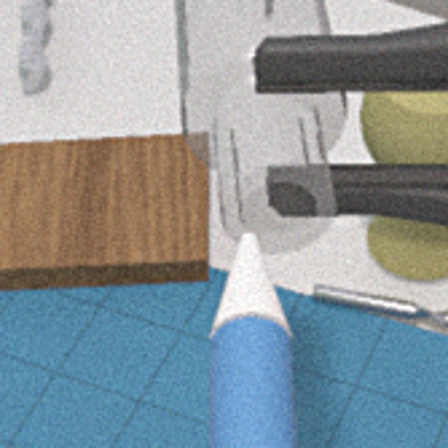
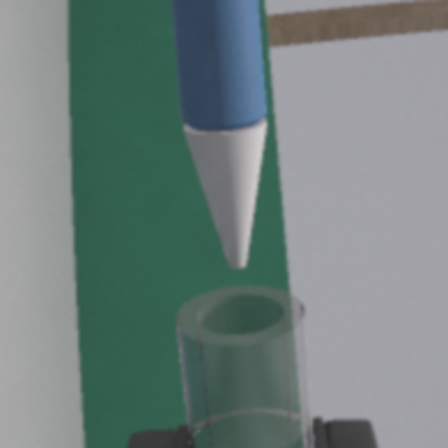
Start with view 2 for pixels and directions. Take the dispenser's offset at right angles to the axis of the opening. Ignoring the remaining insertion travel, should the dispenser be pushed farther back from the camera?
No.

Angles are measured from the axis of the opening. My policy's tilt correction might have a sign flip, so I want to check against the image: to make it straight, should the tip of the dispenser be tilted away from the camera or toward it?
The tip should be tilted away from the camera.
